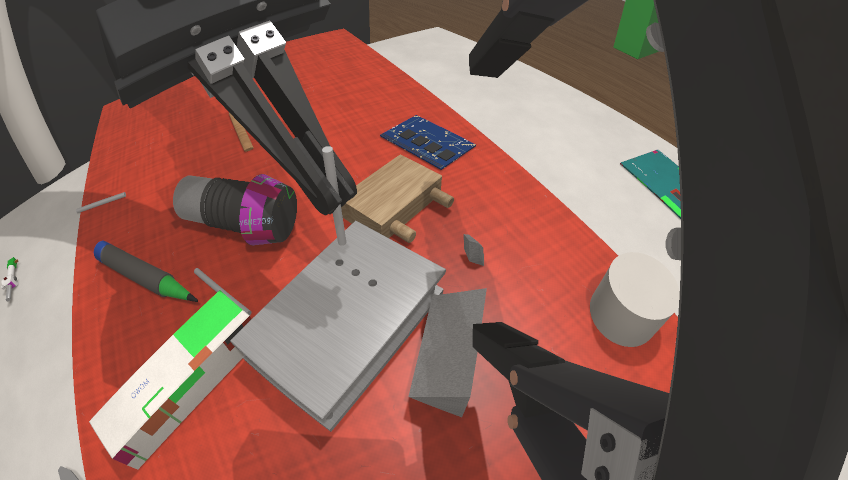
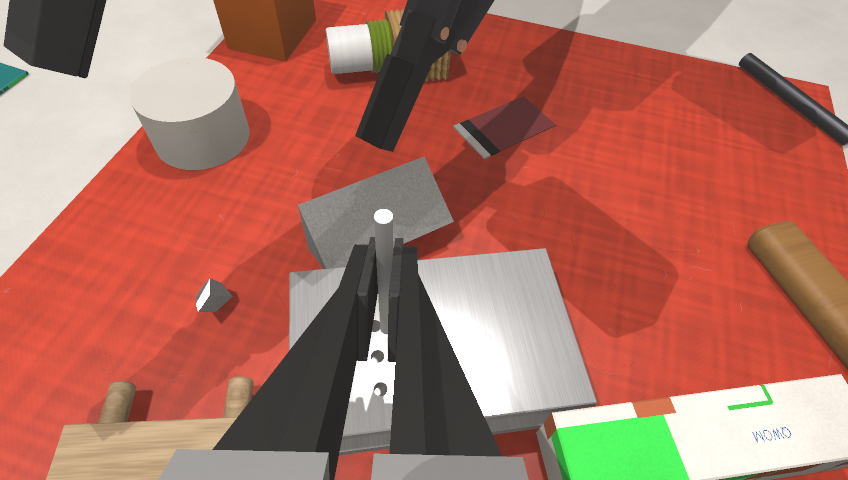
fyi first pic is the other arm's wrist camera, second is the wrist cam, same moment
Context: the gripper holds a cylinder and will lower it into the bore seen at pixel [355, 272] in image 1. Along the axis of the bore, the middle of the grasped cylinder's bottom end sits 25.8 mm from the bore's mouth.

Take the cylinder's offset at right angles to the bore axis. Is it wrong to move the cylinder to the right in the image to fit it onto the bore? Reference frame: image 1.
No
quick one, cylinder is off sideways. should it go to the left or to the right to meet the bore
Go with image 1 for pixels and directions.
to the right
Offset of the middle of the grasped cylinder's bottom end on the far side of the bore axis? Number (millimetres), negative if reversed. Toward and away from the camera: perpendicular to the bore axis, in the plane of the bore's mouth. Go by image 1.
-0.5
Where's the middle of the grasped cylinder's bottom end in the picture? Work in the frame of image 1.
x=342, y=242
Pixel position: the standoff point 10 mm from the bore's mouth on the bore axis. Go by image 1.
x=353, y=260
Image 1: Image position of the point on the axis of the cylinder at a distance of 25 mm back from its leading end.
x=335, y=204
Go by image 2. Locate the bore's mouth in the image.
x=377, y=356
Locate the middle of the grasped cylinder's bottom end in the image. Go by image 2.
x=387, y=328
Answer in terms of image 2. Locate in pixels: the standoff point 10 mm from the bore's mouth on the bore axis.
x=376, y=344
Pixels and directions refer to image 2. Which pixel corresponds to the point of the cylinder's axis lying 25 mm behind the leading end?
x=385, y=285
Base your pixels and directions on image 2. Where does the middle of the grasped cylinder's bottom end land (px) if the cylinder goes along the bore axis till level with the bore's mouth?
x=388, y=361
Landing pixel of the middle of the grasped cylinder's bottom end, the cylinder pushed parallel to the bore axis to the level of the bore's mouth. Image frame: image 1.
x=348, y=274
